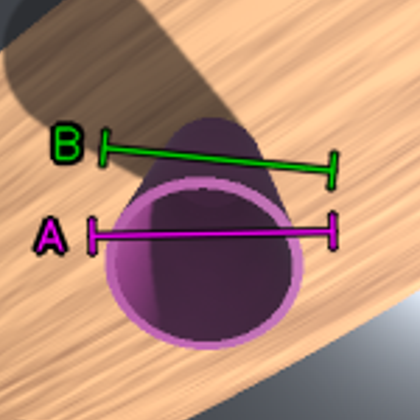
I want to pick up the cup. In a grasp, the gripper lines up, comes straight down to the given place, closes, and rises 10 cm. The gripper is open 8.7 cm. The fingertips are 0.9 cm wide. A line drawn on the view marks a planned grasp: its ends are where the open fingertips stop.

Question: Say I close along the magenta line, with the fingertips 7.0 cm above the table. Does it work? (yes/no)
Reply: yes
